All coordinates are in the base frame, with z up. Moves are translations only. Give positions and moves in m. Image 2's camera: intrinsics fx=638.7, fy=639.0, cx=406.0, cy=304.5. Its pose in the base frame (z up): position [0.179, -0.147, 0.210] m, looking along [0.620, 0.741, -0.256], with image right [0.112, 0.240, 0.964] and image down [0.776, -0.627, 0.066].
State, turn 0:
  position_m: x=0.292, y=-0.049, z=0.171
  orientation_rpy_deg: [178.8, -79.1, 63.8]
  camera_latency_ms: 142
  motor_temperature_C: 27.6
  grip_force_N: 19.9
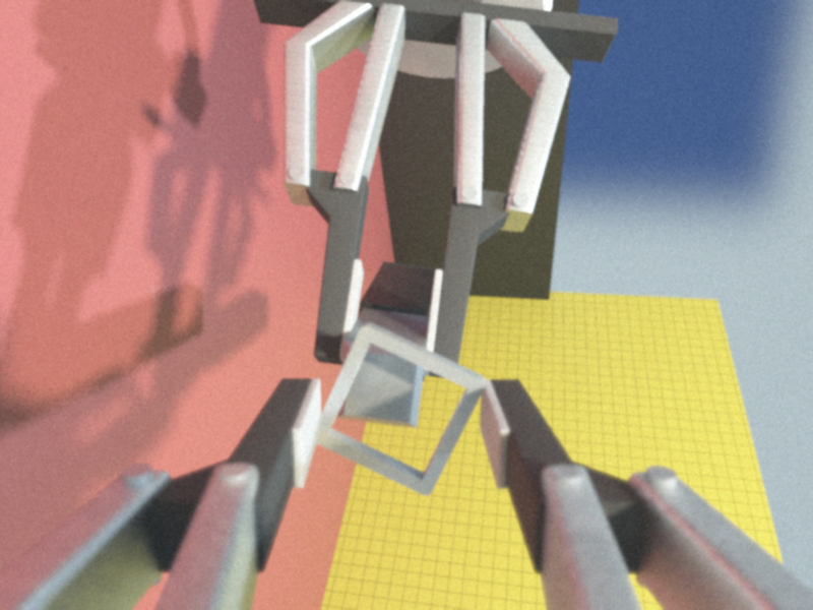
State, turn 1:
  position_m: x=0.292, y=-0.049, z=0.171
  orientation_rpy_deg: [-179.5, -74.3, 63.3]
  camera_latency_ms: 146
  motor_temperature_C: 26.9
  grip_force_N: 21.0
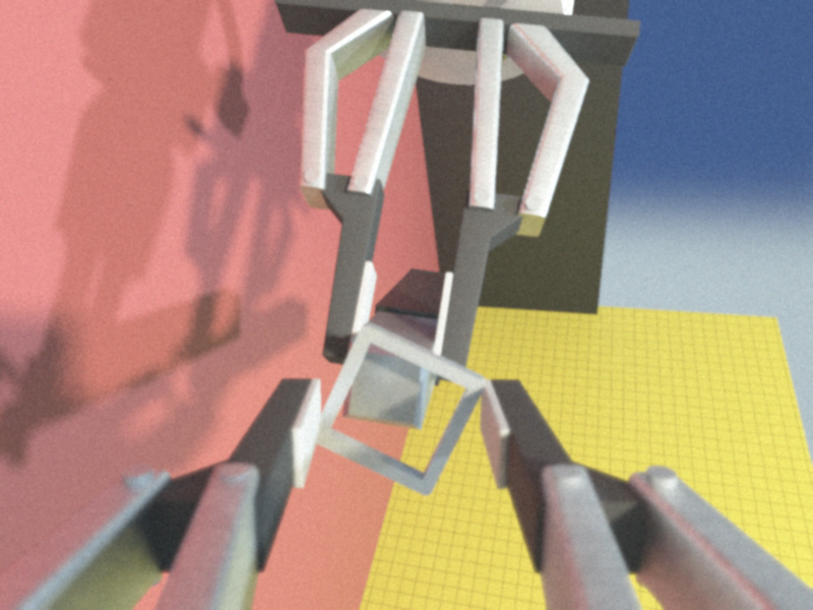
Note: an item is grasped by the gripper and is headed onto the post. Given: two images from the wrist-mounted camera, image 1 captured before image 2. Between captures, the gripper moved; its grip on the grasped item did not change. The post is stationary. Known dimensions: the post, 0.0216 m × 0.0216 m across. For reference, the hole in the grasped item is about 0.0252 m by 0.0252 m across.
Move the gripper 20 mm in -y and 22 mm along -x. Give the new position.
x=0.270, y=-0.069, z=0.171
